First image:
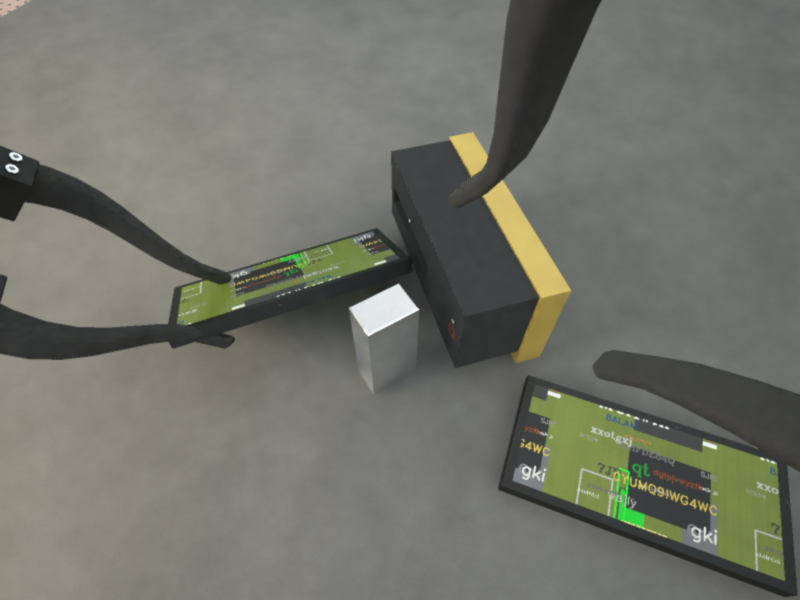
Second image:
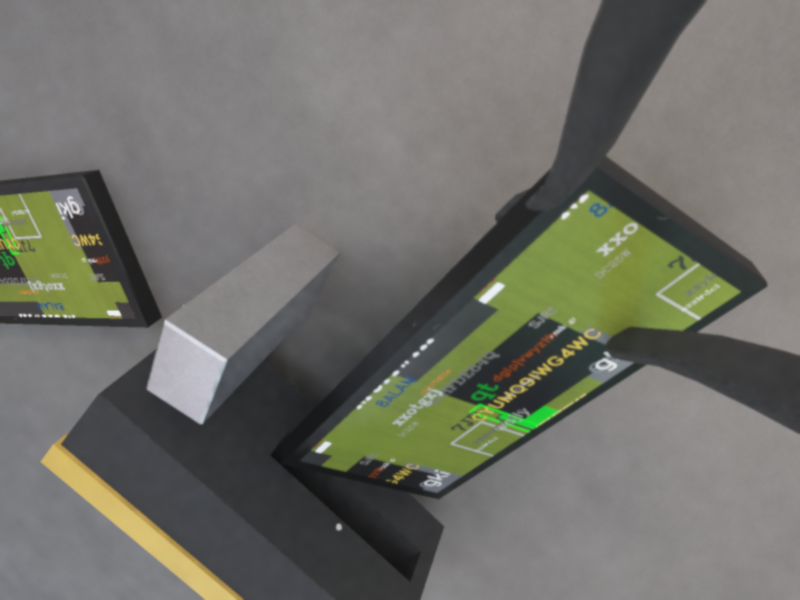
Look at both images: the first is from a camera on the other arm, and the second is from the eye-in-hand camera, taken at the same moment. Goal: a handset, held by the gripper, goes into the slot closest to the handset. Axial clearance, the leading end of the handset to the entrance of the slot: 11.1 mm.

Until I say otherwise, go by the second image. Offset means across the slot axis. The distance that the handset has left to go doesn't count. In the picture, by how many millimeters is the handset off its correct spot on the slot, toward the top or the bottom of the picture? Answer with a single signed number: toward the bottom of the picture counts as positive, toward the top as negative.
-7 mm
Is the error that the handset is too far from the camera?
Yes
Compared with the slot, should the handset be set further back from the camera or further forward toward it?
Further forward
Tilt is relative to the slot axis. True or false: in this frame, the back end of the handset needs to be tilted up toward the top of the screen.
False
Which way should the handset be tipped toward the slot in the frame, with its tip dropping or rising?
rising
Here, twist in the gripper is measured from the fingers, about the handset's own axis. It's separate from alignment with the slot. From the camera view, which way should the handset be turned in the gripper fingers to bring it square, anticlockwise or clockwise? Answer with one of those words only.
clockwise
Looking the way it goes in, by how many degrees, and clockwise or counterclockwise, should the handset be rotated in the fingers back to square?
It should be rotated 28° clockwise back to square.
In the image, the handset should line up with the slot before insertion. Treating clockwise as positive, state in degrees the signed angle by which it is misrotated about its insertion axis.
-28°
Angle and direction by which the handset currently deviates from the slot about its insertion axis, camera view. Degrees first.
28° counterclockwise
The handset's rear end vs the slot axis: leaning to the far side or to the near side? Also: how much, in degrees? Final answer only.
Near side, 2°
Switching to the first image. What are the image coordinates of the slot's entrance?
[409, 231]
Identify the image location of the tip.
[394, 247]
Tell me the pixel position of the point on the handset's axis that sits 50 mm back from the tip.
[312, 272]
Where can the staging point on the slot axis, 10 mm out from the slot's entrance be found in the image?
[393, 234]
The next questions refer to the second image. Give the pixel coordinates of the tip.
[364, 472]
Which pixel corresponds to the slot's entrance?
[349, 505]
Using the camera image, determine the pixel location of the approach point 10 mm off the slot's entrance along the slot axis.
[366, 496]
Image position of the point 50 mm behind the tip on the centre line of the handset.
[455, 400]
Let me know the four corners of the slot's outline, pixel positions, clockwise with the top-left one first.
[289, 429], [421, 551], [410, 582], [269, 455]
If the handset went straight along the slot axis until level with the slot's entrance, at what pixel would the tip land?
[346, 483]
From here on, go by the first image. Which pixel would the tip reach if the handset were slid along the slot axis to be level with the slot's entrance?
[412, 243]
